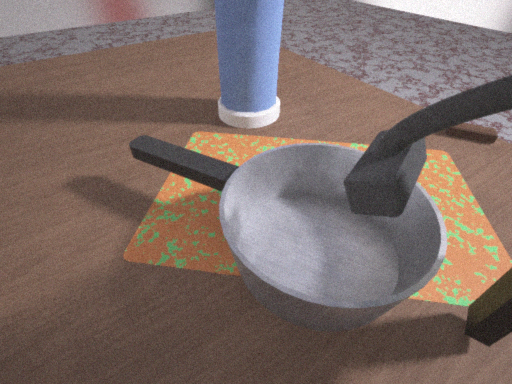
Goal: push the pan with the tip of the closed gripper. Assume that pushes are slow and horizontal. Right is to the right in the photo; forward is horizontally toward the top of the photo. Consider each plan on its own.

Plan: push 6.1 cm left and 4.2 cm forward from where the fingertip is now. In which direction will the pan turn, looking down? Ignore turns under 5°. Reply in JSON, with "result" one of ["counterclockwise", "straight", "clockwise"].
{"result": "straight"}

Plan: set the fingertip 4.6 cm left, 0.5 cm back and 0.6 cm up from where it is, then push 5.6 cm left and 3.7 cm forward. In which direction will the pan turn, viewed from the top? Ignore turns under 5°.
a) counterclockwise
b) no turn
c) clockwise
c

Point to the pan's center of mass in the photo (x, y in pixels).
(311, 230)
